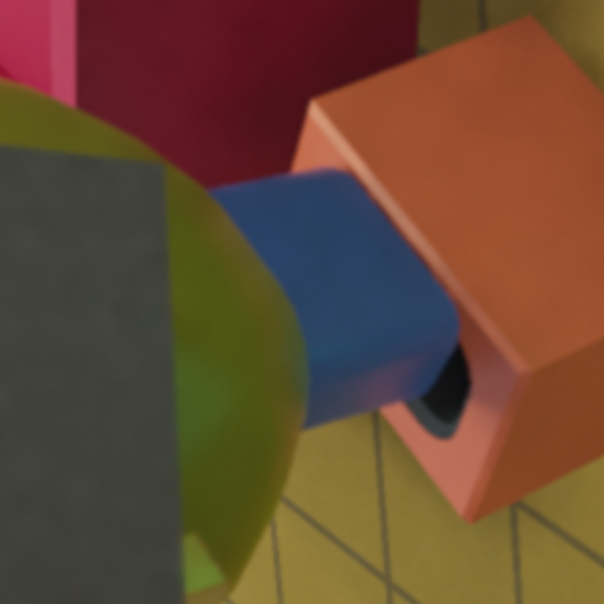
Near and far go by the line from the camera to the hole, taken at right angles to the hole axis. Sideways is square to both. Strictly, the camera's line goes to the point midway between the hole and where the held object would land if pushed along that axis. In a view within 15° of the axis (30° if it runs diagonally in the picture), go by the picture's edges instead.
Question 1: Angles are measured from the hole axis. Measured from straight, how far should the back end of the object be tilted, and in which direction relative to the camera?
13°, away from the camera
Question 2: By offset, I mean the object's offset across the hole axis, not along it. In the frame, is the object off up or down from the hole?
up
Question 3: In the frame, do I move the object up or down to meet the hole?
down
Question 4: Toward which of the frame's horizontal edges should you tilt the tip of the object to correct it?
Toward the top edge
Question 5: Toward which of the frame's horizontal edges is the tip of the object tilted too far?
Toward the bottom edge
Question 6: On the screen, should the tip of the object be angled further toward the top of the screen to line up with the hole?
Yes
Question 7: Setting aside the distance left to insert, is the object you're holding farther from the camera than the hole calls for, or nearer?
Nearer
